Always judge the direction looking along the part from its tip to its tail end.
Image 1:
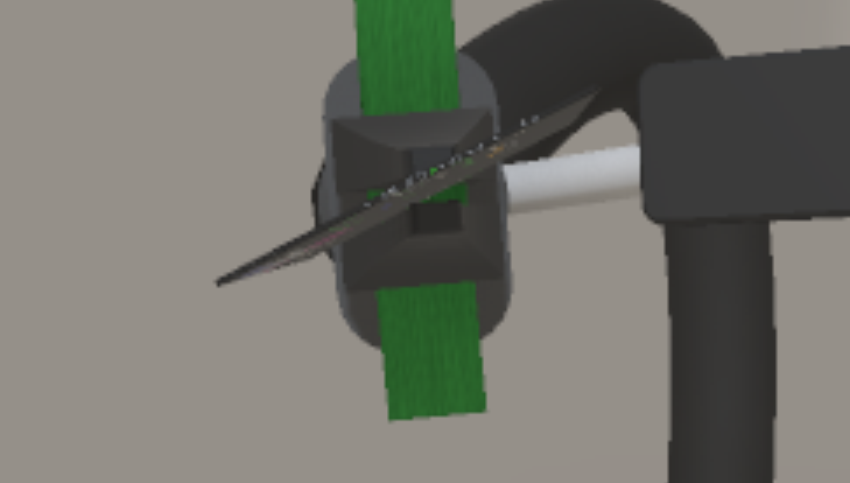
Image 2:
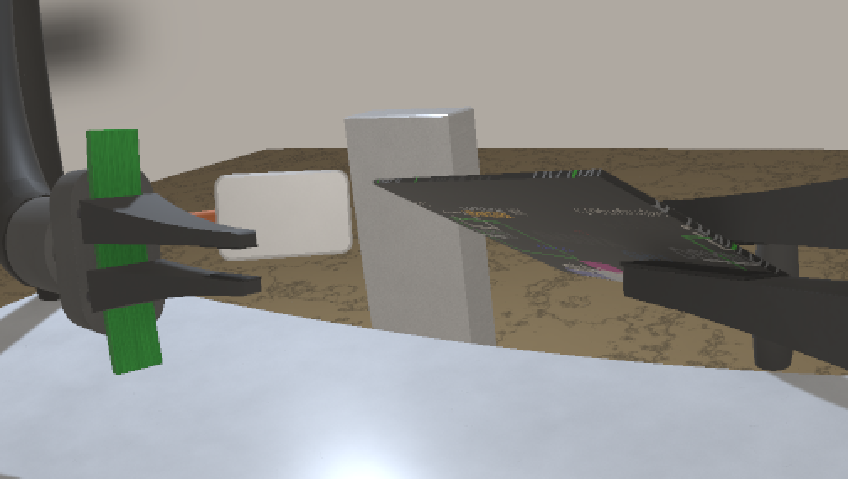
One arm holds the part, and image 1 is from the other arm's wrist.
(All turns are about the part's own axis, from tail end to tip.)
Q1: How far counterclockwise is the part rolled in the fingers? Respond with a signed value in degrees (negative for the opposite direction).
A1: 22

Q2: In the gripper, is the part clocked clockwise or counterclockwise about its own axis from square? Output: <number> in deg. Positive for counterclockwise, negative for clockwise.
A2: 22
